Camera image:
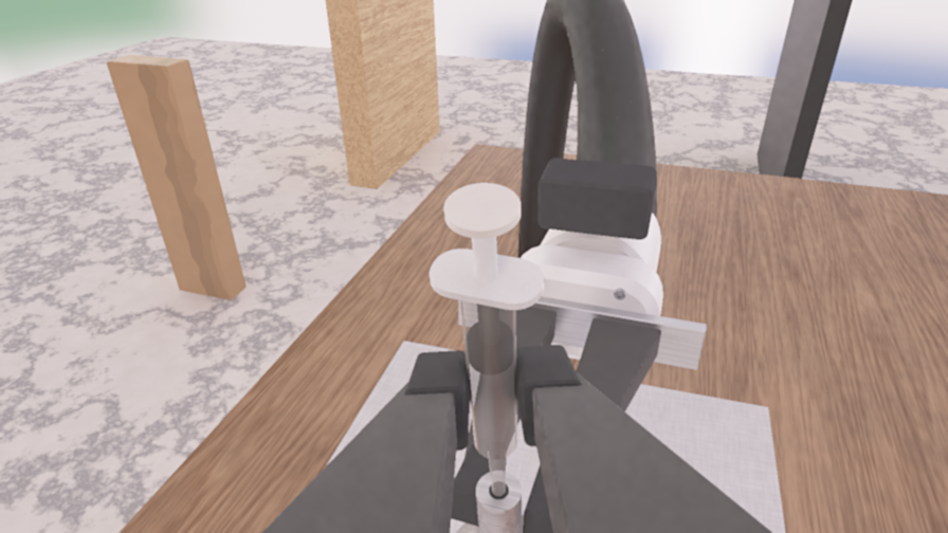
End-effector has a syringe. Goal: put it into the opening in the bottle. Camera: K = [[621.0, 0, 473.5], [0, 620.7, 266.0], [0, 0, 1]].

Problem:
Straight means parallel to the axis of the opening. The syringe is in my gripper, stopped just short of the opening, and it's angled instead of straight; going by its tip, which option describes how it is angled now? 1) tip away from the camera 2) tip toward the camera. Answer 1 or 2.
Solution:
1

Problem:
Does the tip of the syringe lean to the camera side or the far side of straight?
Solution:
It leans to the far side, by 6°.

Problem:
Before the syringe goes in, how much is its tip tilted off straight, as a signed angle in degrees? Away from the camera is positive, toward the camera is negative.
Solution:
+6°
